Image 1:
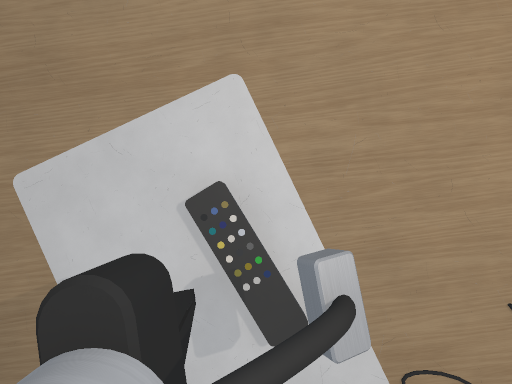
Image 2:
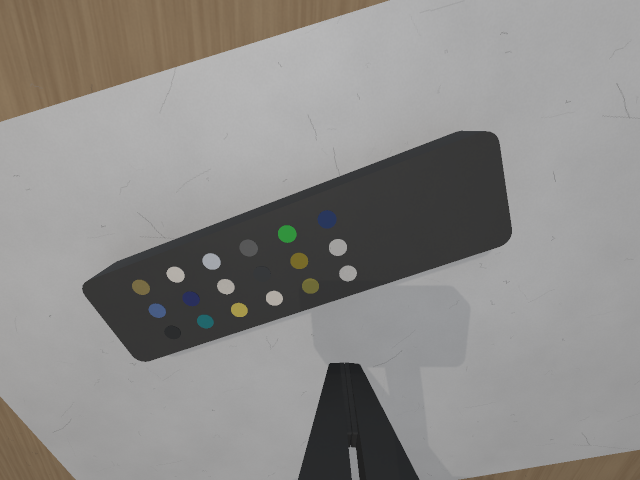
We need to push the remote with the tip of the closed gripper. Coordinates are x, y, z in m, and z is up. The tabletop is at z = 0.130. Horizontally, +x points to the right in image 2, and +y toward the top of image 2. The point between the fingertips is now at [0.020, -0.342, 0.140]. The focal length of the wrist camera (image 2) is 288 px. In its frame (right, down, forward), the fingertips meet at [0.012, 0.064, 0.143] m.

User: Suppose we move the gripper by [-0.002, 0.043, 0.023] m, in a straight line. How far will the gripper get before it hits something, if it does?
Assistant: All the way
